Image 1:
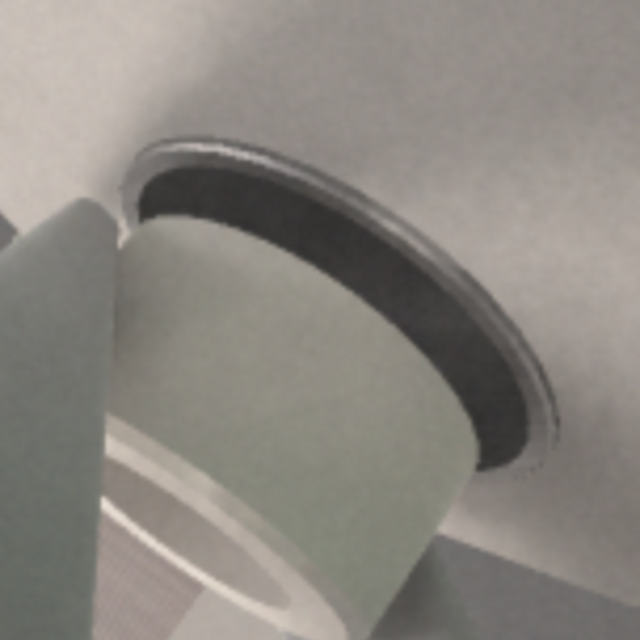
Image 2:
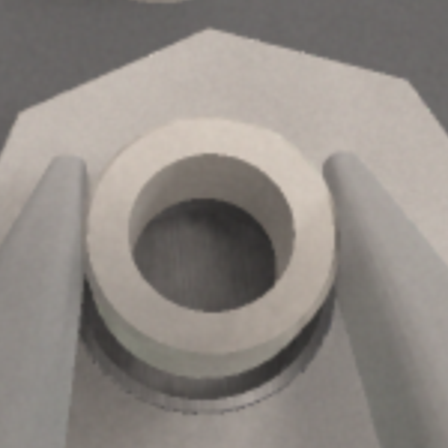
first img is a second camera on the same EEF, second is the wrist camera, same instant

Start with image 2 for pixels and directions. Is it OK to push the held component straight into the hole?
Yes. It's lined up and straight, so push it straight in.
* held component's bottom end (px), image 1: [296, 360]
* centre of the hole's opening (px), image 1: [325, 330]
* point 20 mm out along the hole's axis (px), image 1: [205, 499]
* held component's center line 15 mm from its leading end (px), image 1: [206, 486]
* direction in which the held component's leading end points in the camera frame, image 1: [0.58, -0.79, 0.20]
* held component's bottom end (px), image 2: [204, 265]
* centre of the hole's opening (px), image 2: [203, 277]
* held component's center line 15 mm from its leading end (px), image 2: [210, 240]
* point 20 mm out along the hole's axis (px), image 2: [210, 245]
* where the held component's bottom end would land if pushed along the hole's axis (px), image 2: [203, 270]
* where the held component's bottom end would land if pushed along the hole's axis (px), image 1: [317, 330]
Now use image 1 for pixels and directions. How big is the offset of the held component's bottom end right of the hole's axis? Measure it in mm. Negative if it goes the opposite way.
-1
